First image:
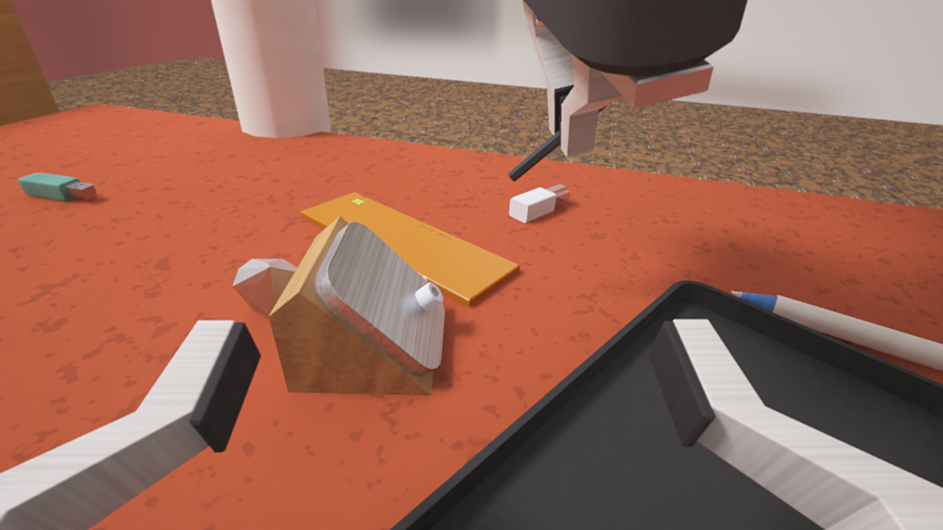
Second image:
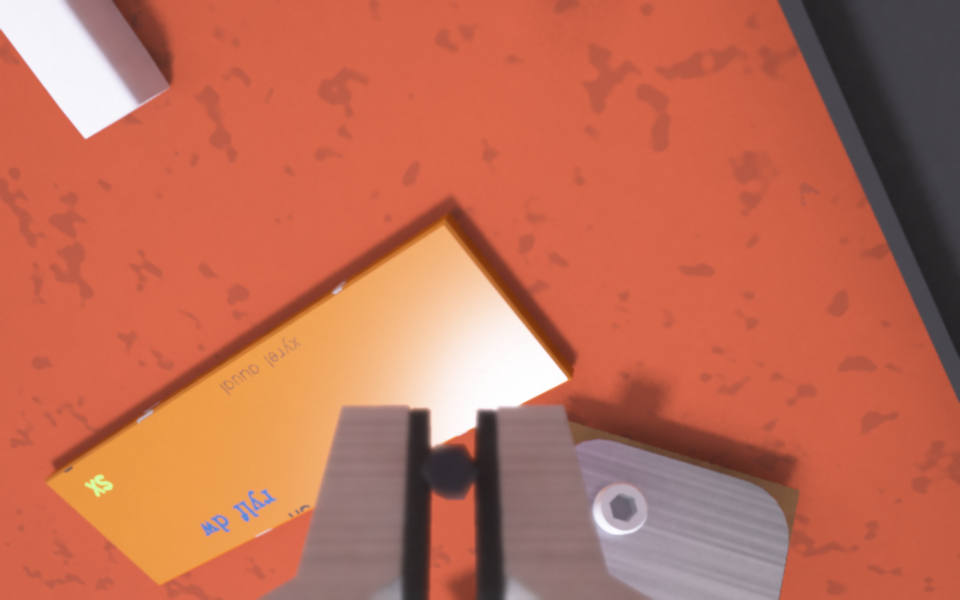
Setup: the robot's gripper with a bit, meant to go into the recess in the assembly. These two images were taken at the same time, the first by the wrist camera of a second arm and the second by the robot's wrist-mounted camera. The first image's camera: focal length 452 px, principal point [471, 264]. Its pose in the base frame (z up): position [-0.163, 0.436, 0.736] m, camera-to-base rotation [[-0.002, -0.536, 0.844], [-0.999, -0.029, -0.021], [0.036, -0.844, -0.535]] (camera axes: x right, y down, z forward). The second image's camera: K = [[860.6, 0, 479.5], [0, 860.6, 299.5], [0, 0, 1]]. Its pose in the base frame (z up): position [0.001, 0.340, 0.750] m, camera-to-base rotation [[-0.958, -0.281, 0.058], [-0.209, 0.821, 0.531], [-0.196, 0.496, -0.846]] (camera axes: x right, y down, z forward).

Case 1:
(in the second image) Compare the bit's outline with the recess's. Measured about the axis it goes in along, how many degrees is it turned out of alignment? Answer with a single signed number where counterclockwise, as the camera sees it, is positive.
+17 degrees
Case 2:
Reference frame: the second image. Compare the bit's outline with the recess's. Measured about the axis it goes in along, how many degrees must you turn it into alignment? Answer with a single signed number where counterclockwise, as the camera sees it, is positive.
-17 degrees
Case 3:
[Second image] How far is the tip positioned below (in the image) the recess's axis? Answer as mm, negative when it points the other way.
-1
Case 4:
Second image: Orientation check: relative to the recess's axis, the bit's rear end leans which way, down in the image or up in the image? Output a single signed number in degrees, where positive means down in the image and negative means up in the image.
3
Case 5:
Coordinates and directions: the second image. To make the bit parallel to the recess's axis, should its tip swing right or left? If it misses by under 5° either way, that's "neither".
neither
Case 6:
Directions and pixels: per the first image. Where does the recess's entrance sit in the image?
[435, 292]
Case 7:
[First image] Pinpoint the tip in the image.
[511, 177]
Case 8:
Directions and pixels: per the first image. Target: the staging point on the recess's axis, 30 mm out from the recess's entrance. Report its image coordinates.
[498, 248]
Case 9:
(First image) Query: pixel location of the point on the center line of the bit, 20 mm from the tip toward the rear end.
[552, 143]
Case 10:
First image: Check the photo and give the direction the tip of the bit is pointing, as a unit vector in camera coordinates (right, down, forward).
[-0.74, 0.57, 0.37]
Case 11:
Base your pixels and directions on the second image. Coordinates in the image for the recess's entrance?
[623, 507]
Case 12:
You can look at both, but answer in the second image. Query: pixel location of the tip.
[455, 484]
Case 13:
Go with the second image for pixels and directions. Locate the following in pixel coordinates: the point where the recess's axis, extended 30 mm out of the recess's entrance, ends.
[662, 496]
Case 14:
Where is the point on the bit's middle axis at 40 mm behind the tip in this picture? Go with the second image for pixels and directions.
[451, 471]
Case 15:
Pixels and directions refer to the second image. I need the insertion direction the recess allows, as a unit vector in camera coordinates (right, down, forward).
[-0.02, 0.28, 0.96]
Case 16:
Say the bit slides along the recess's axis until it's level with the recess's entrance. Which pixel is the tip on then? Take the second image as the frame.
[456, 503]
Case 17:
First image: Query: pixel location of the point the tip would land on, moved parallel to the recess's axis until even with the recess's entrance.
[427, 241]
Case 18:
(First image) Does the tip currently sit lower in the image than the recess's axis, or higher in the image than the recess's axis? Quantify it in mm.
higher, 18 mm
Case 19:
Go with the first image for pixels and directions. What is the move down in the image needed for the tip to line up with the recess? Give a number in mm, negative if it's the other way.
18
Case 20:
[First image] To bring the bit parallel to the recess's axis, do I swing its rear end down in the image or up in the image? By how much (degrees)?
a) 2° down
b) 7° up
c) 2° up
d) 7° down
a
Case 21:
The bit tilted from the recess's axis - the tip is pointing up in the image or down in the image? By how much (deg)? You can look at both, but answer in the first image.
down, 2°
